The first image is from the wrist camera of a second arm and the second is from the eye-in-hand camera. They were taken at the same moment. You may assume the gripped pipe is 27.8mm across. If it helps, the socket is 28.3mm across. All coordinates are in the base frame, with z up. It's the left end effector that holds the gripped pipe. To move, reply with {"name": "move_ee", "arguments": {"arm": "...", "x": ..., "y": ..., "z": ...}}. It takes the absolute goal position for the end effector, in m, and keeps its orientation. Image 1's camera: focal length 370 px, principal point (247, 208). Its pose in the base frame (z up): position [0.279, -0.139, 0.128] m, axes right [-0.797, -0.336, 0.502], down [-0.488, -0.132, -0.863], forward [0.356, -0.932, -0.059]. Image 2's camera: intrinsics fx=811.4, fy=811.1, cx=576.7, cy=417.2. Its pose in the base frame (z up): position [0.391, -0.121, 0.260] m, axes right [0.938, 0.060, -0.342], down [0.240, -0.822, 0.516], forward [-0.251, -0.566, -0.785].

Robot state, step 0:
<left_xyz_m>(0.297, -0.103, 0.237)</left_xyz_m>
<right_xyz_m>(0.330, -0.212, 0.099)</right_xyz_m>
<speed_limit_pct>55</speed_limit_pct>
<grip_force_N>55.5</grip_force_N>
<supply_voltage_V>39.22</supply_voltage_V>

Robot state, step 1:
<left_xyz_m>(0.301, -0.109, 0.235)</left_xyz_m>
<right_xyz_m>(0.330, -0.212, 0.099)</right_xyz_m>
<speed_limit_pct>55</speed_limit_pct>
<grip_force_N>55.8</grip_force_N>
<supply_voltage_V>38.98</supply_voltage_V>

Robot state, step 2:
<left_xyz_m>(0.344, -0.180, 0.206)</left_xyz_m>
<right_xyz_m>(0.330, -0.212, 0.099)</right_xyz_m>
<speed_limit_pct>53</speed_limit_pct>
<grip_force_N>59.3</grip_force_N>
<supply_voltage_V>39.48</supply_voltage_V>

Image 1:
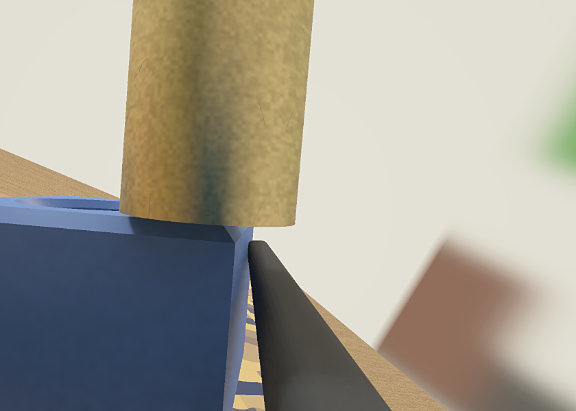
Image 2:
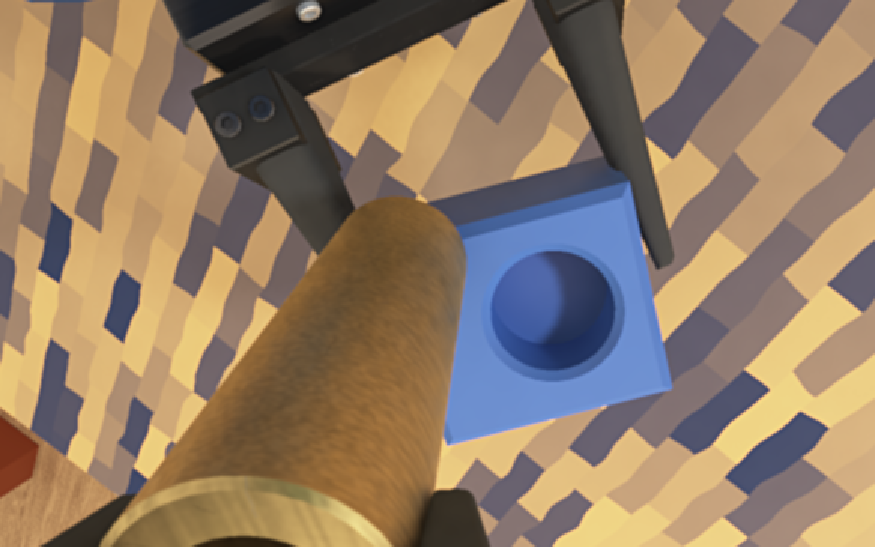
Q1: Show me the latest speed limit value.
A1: 53%

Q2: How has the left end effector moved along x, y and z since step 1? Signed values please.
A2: (0.043, -0.071, -0.029)

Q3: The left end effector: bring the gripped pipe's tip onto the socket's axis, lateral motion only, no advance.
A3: {"name": "move_ee", "arguments": {"arm": "left", "x": 0.375, "y": -0.191, "z": 0.194}}
